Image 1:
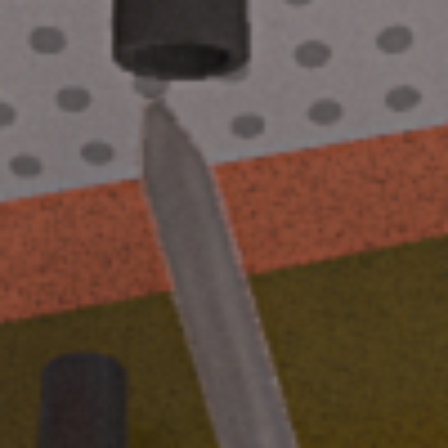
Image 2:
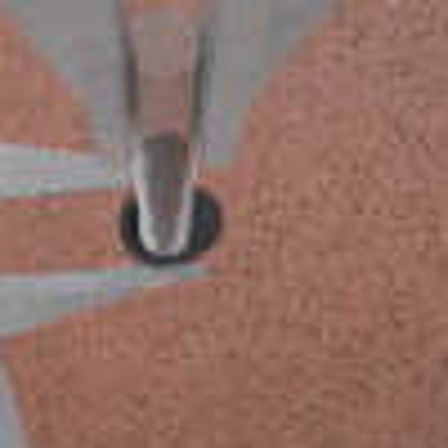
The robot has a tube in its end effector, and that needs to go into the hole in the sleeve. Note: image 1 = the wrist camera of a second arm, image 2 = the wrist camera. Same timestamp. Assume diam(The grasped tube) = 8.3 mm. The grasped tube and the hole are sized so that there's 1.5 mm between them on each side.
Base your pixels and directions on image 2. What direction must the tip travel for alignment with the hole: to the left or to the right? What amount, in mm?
1.2 mm left

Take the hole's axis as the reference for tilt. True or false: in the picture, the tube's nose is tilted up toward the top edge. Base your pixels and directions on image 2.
False

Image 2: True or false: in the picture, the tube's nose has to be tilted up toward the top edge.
True

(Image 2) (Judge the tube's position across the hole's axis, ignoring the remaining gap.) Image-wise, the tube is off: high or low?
Low

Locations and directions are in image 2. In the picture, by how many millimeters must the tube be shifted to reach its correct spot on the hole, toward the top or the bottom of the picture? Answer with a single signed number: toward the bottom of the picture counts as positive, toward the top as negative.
-3.1 mm

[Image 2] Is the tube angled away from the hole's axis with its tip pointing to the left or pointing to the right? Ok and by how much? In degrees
8 degrees left
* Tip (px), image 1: [151, 95]
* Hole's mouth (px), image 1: [181, 61]
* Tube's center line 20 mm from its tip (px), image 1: [204, 269]
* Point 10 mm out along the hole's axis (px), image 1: [181, 149]
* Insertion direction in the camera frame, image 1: [0.00, -0.98, 0.21]
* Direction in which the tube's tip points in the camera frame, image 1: [-0.29, -0.96, 0.04]
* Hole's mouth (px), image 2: [161, 224]
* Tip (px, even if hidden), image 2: [164, 243]
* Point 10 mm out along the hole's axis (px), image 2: [152, 225]
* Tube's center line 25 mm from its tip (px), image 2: [165, 198]
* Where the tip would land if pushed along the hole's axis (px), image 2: [167, 242]
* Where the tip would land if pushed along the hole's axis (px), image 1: [152, 63]

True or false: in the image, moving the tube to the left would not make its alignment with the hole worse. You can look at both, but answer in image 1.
False

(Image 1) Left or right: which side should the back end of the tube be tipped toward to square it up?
Left

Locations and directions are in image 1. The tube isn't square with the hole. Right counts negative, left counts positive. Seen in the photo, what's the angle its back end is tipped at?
-17°
